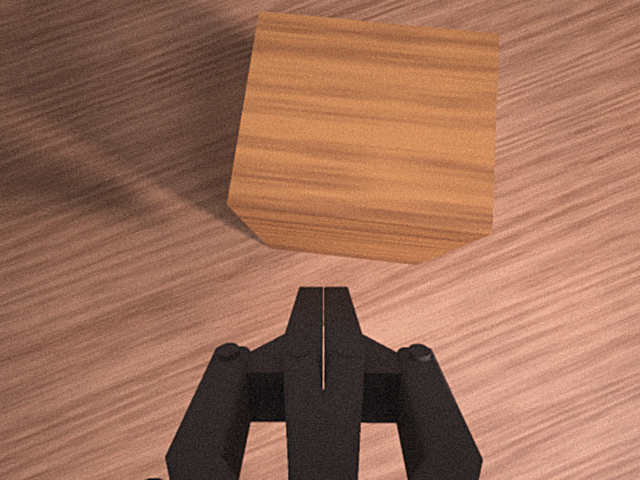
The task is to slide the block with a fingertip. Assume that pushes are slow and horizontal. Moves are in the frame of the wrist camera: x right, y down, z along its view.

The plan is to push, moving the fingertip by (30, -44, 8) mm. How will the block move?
It slides, and turns counterclockwise by about 25° (seen from above).

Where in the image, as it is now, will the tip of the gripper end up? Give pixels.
(413, 168)

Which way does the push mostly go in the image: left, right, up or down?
up

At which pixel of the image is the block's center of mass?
(356, 167)

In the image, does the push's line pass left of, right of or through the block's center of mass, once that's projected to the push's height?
Right of it
